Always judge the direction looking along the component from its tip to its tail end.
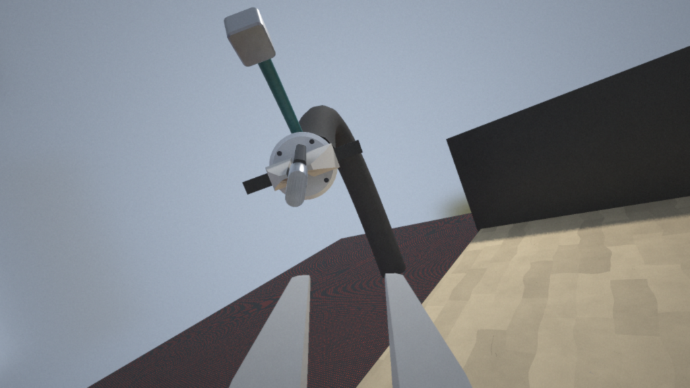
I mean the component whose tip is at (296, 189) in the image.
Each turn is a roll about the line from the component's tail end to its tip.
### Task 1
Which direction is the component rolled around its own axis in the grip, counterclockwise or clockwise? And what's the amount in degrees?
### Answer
Clockwise, 31°

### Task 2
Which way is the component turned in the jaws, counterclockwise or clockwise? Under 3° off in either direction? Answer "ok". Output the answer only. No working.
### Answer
Clockwise
